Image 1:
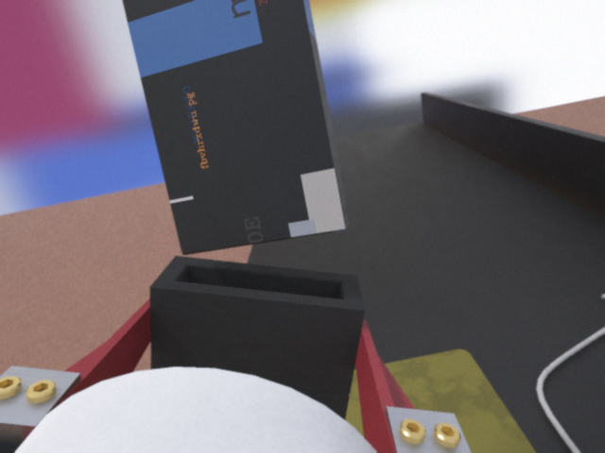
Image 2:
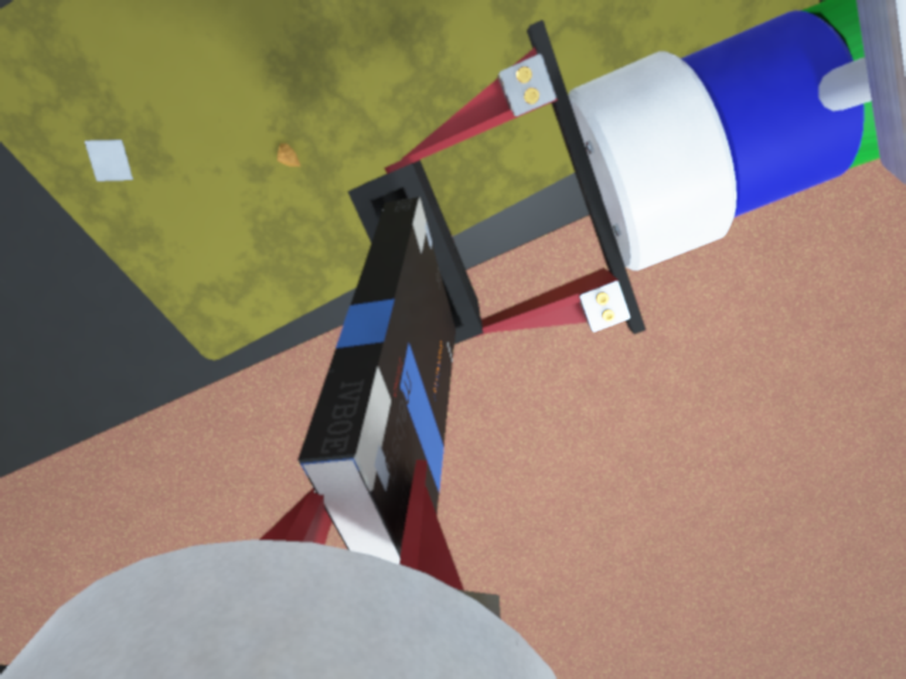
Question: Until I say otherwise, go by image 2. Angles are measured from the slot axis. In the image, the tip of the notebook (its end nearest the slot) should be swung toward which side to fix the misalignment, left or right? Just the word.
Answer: left

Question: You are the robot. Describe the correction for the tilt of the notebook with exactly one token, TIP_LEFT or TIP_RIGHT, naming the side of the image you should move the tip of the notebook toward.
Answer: TIP_LEFT

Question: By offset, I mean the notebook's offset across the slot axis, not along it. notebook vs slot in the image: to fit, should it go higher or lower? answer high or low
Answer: low

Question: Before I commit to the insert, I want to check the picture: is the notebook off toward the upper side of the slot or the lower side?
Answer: It's off toward the upper side in the picture.

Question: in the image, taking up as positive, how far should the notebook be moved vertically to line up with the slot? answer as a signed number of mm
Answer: -1.4 mm

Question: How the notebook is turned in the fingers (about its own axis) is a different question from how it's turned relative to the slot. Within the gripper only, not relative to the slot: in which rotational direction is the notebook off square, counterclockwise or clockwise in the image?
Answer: Counterclockwise

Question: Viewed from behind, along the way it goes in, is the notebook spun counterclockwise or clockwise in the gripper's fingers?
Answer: counterclockwise

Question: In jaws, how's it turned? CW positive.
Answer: -18.9°

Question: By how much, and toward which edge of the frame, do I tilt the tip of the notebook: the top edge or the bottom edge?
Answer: 20.5° toward the bottom edge

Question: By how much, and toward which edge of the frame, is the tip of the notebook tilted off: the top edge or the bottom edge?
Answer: 20.5° toward the top edge

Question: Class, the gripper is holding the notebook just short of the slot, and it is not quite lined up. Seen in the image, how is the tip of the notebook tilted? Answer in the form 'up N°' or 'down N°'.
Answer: up 20.5°

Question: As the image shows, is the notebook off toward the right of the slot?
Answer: Yes

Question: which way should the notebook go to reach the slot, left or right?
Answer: left

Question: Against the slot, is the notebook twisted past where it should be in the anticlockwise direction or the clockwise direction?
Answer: clockwise

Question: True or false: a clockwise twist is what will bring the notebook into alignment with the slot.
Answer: False
